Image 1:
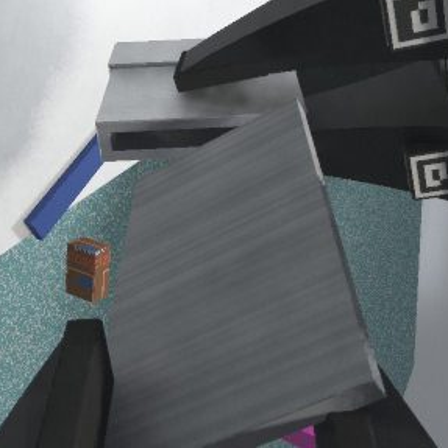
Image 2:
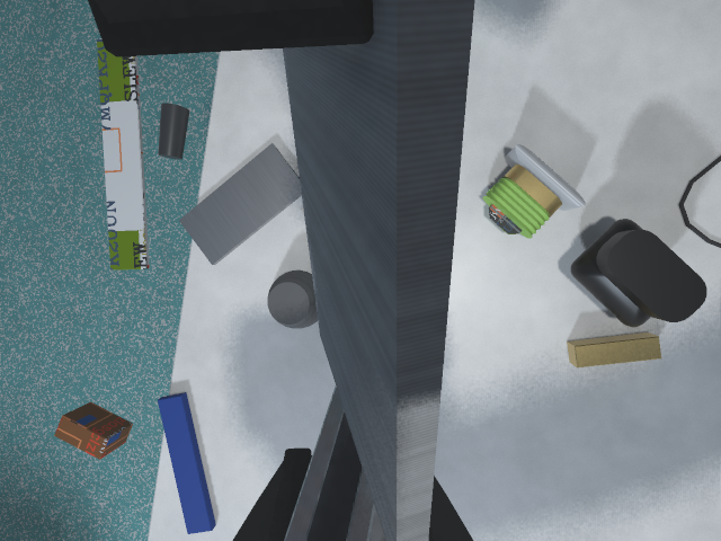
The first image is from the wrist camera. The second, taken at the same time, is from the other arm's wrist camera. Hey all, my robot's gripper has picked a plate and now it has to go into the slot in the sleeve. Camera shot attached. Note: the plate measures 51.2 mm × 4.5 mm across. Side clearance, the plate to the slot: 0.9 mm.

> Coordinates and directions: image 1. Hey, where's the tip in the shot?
x=217, y=145
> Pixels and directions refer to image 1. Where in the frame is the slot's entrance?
x=202, y=138
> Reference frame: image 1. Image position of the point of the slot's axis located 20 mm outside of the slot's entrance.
x=201, y=180
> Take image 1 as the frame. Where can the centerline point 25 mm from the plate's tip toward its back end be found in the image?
x=219, y=202
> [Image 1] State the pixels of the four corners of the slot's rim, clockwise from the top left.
x=109, y=133, x=293, y=124, x=293, y=142, x=112, y=151
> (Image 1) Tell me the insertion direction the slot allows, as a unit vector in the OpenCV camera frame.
[-0.03, -0.45, 0.89]
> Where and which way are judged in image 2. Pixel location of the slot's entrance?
x=355, y=424
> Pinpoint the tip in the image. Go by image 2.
x=359, y=420
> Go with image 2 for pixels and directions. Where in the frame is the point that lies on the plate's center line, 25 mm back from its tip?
x=352, y=317
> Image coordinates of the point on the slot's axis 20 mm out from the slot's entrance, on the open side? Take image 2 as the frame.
x=348, y=353
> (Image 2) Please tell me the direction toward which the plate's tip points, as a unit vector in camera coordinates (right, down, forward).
[0.04, 0.84, 0.55]
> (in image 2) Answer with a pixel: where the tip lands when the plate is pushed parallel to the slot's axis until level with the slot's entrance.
x=362, y=445
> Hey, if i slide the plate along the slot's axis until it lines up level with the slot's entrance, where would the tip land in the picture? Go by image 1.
x=217, y=130
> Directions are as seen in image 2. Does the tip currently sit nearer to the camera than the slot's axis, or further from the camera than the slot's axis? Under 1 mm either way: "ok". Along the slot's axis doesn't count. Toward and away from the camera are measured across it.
nearer
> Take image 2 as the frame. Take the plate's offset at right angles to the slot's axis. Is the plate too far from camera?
No
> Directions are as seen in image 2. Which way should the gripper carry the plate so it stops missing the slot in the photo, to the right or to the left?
It should carry it to the left.
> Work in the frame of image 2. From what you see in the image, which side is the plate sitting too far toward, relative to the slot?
The right
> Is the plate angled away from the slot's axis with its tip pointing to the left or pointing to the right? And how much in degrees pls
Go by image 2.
left, 1°
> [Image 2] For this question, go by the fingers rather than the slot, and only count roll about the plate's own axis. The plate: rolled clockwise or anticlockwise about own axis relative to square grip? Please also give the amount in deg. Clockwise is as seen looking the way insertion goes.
anticlockwise, 28°
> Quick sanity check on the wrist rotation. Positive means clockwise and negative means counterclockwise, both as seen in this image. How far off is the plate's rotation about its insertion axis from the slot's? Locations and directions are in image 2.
-28°
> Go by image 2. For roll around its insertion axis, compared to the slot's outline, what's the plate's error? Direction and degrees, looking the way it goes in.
Counterclockwise 28°
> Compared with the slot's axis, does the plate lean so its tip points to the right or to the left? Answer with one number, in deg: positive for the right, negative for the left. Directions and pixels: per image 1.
0
